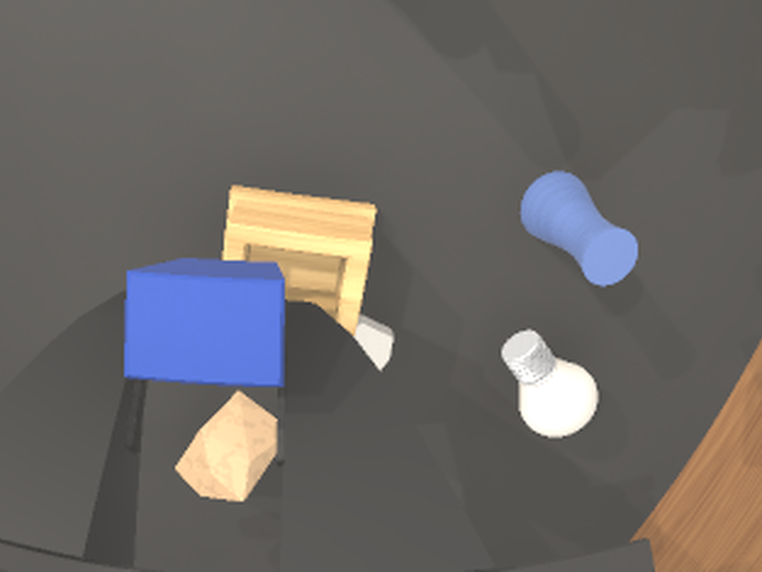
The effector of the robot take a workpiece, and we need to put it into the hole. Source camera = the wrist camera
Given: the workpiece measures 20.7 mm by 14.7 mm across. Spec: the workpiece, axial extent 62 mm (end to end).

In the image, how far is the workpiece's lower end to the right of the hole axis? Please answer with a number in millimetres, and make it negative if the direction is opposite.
-13.9

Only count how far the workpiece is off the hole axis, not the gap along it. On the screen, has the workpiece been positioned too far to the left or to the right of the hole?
It has been positioned too far to the left.

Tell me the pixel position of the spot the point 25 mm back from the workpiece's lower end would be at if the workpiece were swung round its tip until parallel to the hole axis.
(212, 349)

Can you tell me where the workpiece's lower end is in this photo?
(229, 292)

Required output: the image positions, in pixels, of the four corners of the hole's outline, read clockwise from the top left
(247, 246), (347, 260), (336, 322), (239, 310)

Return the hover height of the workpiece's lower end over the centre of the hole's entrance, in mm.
7.3

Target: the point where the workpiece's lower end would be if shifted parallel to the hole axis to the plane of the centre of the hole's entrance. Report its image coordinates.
(233, 278)

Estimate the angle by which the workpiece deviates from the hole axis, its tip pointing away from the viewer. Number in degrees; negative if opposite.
22

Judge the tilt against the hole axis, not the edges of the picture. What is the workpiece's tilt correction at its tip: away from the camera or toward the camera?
The tip needs 22° toward the camera.

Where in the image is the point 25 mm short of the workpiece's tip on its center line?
(222, 303)

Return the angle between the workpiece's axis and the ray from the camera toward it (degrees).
6

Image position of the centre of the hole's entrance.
(292, 286)

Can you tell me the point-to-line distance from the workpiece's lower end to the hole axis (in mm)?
13.9
